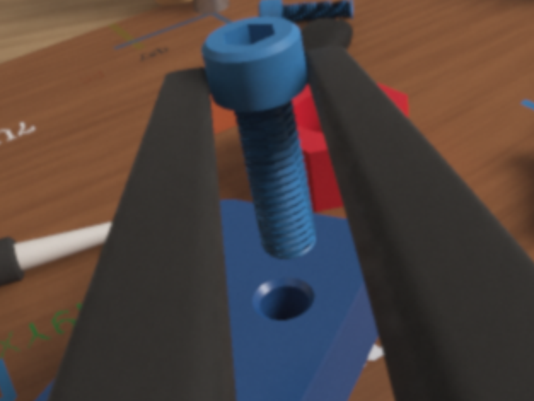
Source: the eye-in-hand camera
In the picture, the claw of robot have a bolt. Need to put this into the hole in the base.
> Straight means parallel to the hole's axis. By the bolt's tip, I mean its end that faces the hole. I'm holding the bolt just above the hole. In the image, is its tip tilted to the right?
Yes

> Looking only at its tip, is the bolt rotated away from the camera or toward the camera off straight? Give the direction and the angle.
Toward the camera, 2°

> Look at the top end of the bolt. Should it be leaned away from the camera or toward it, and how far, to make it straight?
Toward the camera, 2 degrees

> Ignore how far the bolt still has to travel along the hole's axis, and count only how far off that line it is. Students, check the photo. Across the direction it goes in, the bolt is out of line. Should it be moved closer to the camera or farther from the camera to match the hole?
Farther

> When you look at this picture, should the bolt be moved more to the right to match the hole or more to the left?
left
